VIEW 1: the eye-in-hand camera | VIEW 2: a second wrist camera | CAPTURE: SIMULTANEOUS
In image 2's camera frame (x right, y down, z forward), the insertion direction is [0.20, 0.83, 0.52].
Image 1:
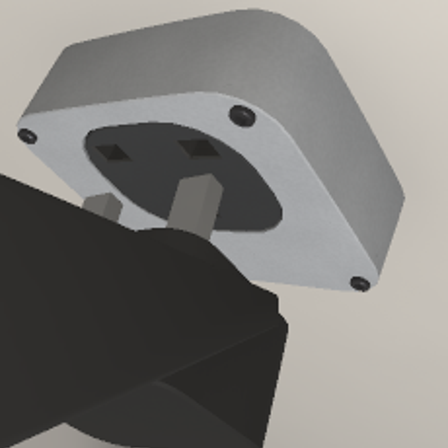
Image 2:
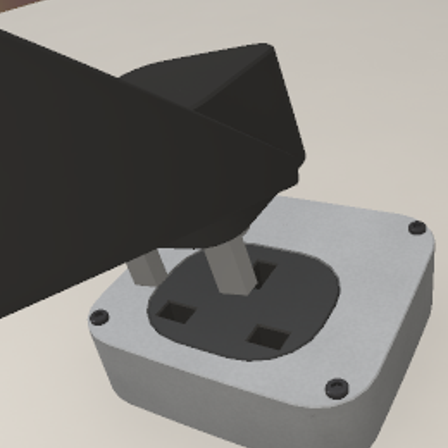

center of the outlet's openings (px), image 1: (179, 181)
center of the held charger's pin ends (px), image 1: (180, 219)
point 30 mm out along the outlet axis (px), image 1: (114, 316)
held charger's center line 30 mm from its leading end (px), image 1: (137, 367)
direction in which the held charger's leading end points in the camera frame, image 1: [0.26, -0.91, 0.33]
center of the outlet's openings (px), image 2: (242, 295)
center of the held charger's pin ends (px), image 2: (217, 259)
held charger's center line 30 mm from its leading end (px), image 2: (169, 129)
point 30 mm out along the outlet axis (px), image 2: (219, 174)
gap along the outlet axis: 9 mm
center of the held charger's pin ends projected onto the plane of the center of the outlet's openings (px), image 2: (224, 290)
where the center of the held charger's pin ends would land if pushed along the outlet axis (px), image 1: (198, 181)
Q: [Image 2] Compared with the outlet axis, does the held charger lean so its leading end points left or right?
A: right
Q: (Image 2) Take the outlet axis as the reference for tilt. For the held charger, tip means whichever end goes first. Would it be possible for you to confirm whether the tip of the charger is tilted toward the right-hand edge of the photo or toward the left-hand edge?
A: It is tilted toward the right-hand edge.
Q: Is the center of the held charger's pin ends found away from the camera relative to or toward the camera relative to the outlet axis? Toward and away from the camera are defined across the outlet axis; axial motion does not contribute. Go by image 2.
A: away
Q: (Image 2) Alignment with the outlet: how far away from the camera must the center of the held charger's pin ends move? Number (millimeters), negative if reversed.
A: -3
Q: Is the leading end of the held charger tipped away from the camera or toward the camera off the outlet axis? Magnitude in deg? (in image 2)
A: toward, 7.1°
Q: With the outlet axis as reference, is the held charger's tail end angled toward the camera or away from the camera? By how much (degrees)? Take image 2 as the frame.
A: away, 7.1°
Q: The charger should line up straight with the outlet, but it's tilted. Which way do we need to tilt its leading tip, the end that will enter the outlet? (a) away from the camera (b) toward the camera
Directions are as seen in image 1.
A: b
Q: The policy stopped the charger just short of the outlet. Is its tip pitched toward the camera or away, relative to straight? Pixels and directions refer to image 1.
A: Its tip is pitched away from the camera.
